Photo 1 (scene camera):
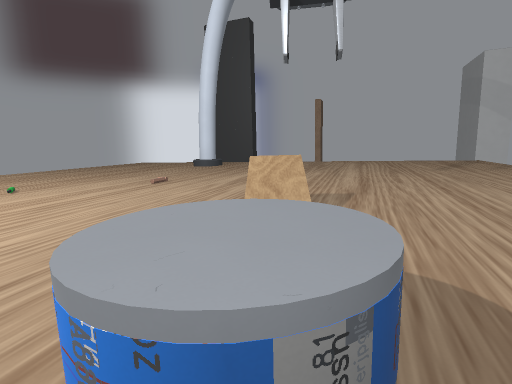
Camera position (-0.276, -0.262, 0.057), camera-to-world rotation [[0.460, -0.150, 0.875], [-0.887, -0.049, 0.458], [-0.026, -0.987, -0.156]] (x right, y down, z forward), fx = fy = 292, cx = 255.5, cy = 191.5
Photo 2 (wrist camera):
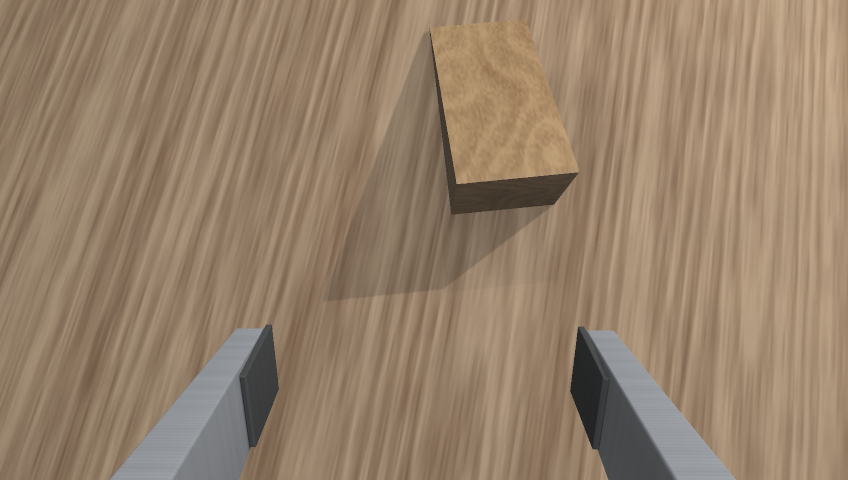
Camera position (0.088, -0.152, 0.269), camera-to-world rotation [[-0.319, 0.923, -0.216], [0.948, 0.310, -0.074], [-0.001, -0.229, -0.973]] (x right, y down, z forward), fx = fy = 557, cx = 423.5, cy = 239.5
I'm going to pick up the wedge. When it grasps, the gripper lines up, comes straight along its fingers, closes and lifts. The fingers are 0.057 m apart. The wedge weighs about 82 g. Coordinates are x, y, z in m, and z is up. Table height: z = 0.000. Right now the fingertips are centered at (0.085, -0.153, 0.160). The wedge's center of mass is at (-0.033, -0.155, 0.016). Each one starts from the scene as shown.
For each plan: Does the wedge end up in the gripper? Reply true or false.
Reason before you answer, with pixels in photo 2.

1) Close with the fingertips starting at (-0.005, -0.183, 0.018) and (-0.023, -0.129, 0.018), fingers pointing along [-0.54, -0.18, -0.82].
Open fingertips: (424, 160) and (544, 160)
Their height above the table: 0.018 m
Way in: a finger hits the wedge at (560, 173).
Answer: false

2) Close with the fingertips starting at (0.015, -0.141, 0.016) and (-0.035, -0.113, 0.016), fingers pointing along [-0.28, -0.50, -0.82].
Open fingertips: (497, 227) and (583, 151)
Their height above the table: 0.016 m
Way in: clear.
The fingers overlap it by 0.024 m from their tips.
They meet a corner or a slope.
That's too steep for friction to hold.
Answer: false
